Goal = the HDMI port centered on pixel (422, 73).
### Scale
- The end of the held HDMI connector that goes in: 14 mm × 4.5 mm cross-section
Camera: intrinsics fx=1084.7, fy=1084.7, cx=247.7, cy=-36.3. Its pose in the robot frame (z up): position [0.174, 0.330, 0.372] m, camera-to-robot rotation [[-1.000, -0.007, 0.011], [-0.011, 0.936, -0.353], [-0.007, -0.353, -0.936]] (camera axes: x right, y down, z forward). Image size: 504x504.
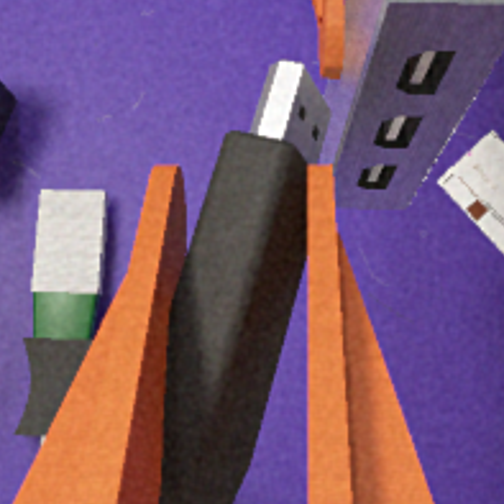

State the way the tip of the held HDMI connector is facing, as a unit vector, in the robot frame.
[-0.28, -0.96, -0.07]

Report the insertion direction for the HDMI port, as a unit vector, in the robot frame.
[0.00, -1.00, -0.09]

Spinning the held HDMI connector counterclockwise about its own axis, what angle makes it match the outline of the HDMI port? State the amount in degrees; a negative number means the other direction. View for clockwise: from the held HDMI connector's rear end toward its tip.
-18

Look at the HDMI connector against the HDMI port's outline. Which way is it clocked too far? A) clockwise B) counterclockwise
B

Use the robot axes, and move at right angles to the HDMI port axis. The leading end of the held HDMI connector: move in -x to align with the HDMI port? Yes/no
Yes

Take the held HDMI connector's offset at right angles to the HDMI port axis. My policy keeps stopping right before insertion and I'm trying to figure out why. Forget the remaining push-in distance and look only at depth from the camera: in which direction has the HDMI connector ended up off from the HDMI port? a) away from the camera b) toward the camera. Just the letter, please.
b

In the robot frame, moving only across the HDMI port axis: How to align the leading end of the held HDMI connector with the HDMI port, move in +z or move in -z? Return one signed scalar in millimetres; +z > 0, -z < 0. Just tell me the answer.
-1.6

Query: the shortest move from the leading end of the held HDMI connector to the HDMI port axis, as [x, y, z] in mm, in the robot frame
[-14.2, 0.1, -1.6]
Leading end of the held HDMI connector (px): [300, 84]
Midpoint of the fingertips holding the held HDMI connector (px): [246, 189]
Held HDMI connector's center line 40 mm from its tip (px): [191, 455]
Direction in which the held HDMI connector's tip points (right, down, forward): [0.29, -0.87, 0.40]
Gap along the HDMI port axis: 2.0 mm
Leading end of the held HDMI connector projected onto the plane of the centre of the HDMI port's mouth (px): [300, 68]
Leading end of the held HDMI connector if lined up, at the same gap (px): [423, 90]
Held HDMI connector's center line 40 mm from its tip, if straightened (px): [304, 474]
